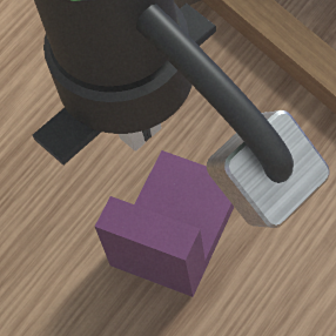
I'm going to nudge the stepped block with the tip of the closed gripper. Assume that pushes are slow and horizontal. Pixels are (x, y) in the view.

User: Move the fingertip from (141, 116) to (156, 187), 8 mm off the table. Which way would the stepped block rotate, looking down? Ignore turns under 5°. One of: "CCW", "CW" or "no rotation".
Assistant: CW
